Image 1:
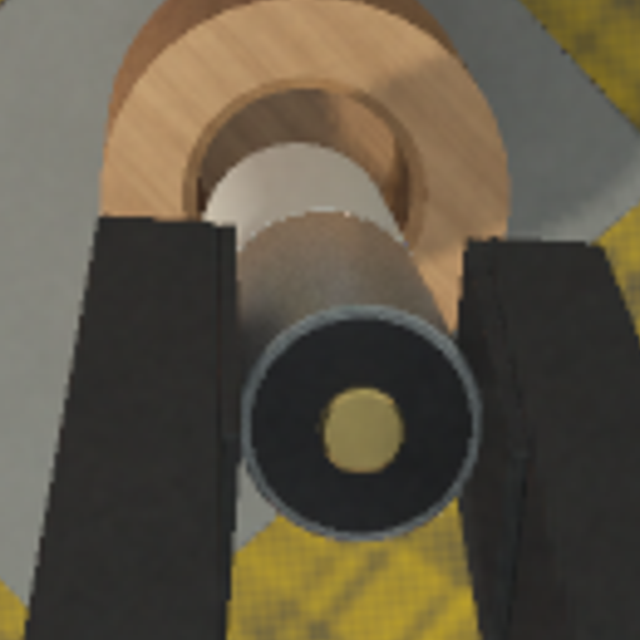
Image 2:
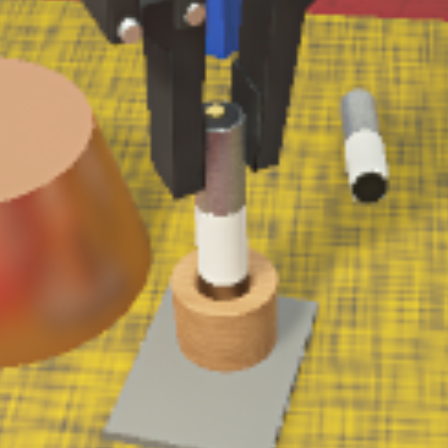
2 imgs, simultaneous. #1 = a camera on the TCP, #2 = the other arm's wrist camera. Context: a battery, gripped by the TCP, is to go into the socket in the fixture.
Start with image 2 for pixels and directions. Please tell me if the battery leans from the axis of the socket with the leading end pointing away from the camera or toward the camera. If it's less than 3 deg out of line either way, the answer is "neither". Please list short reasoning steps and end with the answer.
Leading end at (223, 270)
50 mm back along its center line: (216, 114)
If it were straight, that would be at (214, 118)
The difference has a component of 4.3 px away from the camera
At about 2.33 px/mm, that's 4.3 / 2.33 = 1.8 mm
Its back end leans asin(1.8 / 50) = 2° that way, so its leading end points toward the camera
Answer: neither

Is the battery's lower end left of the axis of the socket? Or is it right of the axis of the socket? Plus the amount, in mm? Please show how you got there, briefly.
Leading end at (223, 270), socket at (224, 279)
Gap along the axis ≈ 5.3 mm
Pushed straight in, it lands at (224, 283)
Its miss has a component of 0.1 px right
Scale that way ≈ 3.35 px/mm
Offset = 0.1 / 3.35 = 0.0 mm
Answer: 0.0 mm

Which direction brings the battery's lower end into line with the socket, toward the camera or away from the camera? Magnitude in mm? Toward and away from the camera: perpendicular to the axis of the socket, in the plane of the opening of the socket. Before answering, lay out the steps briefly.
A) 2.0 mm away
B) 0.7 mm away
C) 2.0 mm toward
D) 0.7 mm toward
Image 2: leading end at (223, 270), socket at (224, 279)
Image 1: leading end at (295, 234), socket at (304, 197)
Let g be the gap along the axis, d the offset away from image 2's camera, and s the offset to the right in image 2
s ≈ 0.0 mm
In image 2 it looks 2.6 mm out along the axis: 0.75 g + 0.67 d = 2.6
In image 1 it looks 2.7 mm out along the axis: 0.24 g - 0.73 d + 0.65 s = 2.7
Solving: g = 5.2 mm, d = -2.0 mm
Answer: A

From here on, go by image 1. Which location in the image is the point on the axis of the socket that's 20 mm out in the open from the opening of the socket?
(318, 263)

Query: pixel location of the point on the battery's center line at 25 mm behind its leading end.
(324, 317)

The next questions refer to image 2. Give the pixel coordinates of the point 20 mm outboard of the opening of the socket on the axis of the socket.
(220, 225)

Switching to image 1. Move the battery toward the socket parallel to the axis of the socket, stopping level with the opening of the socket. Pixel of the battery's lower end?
(292, 218)

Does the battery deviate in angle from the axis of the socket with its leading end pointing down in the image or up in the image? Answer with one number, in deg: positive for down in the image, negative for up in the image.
2

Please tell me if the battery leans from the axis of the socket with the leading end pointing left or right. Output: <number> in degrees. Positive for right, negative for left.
-2

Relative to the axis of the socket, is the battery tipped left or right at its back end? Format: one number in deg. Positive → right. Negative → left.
2
